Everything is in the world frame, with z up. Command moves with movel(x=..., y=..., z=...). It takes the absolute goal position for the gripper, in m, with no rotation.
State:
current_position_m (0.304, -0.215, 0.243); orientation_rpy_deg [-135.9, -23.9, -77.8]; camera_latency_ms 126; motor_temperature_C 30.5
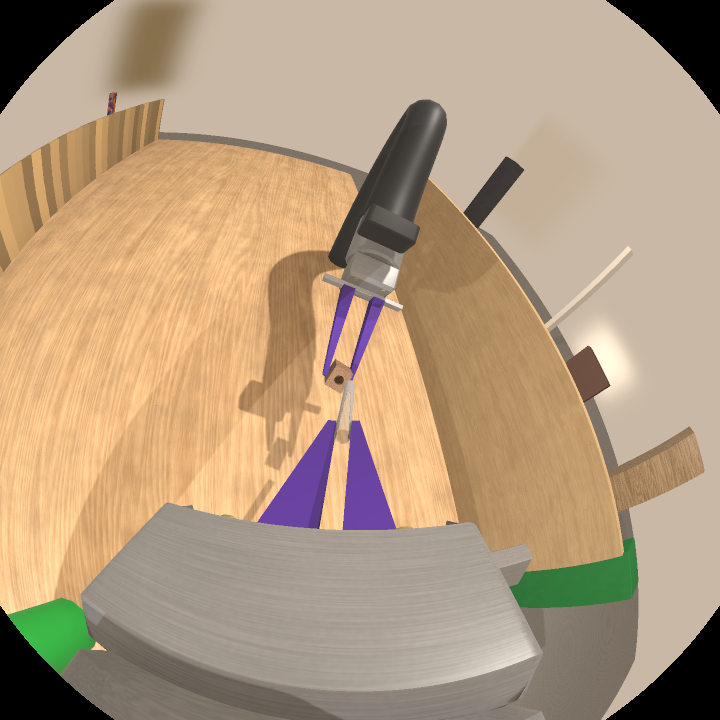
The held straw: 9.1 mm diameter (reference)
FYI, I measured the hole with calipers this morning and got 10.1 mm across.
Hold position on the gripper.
movel(x=0.304, y=-0.215, z=0.243)
